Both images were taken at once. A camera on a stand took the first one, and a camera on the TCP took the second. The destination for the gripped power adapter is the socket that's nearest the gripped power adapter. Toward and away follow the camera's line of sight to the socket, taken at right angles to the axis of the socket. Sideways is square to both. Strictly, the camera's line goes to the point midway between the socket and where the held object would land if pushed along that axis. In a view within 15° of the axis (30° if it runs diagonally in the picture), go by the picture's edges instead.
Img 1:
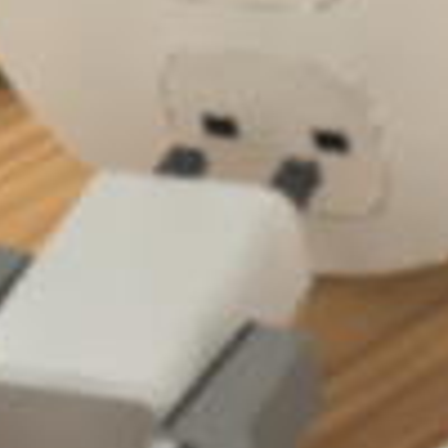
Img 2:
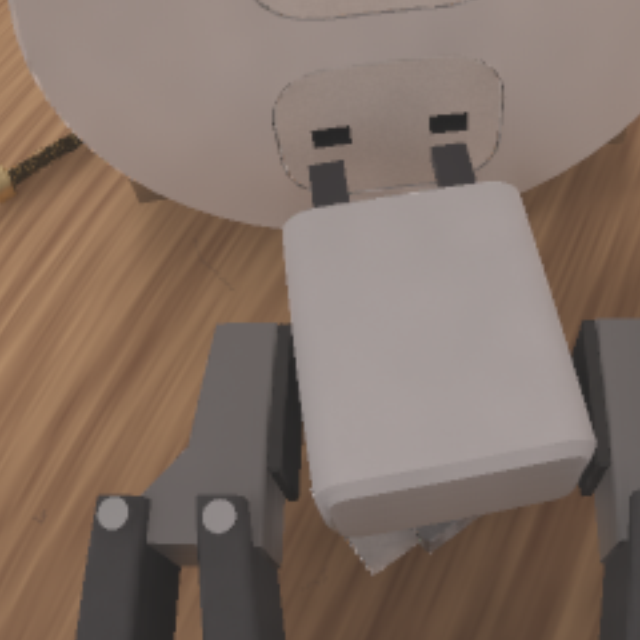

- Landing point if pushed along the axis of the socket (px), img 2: [383, 129]

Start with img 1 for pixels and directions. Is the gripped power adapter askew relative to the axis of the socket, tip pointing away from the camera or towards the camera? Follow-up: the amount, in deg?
1° away

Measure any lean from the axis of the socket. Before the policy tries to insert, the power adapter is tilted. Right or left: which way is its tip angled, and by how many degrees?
Left, 2 degrees

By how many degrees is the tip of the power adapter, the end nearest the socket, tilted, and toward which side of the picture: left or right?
2° to the left
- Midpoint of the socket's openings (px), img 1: [275, 134]
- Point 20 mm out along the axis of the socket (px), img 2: [403, 211]
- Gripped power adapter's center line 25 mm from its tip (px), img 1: [182, 260]

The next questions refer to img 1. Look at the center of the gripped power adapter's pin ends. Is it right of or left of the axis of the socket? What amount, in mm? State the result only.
1.2 mm left

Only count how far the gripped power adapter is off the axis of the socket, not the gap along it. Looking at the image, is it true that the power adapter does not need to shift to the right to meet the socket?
No
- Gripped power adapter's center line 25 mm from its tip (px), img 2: [410, 270]
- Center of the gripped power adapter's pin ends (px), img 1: [248, 160]
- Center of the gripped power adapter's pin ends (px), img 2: [387, 158]
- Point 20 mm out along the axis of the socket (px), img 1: [220, 211]
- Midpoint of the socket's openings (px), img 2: [390, 129]
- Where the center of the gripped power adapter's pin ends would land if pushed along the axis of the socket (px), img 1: [268, 131]
